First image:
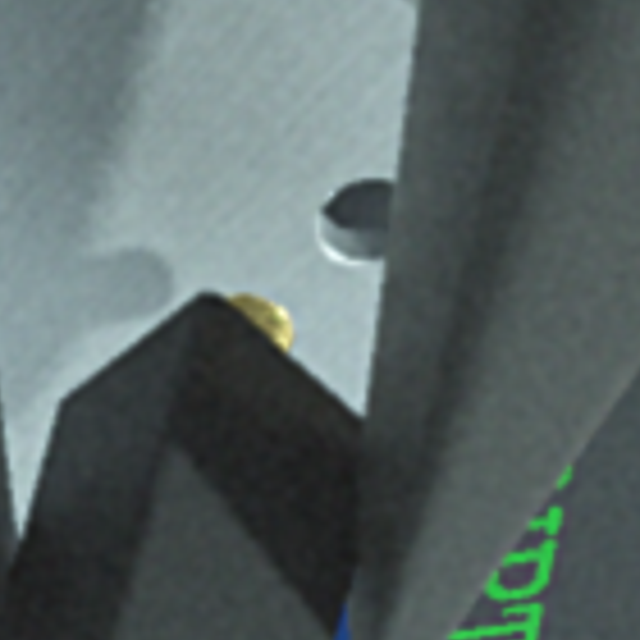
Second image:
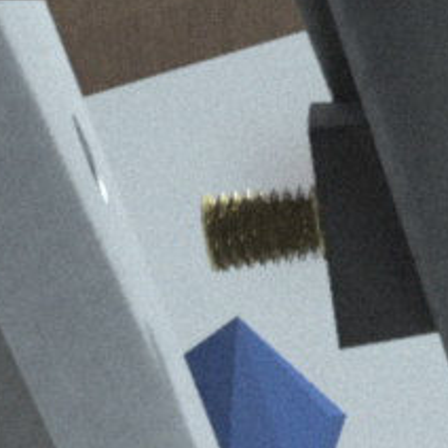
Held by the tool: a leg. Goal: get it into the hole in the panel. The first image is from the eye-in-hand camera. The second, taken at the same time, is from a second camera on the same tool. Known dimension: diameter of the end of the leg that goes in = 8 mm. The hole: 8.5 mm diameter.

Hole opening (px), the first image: (368, 223)
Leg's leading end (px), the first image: (250, 327)
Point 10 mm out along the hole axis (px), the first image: (375, 306)
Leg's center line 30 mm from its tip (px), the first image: (169, 606)
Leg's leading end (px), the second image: (207, 234)
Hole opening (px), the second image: (90, 158)
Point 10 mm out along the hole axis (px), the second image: (188, 129)
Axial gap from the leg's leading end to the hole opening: 8.3 mm
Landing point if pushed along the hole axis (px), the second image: (126, 260)
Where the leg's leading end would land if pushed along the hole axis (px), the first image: (248, 259)

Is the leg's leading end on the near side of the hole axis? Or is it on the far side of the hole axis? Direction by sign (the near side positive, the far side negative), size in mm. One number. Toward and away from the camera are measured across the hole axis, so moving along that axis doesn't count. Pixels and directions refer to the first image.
-2.5

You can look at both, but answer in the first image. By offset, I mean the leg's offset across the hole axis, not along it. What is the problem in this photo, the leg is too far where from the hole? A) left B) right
A

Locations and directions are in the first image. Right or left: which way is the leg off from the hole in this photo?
It's off to the left.

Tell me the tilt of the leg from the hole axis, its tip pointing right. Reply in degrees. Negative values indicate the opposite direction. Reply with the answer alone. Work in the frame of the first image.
13

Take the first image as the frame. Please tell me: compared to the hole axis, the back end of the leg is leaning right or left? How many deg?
Left, 13 deg

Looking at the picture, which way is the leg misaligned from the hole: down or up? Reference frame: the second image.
Down

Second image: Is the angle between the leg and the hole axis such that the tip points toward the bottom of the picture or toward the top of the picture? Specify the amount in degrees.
Up, 11 deg

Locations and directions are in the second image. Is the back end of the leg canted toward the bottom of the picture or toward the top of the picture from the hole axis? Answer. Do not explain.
Down
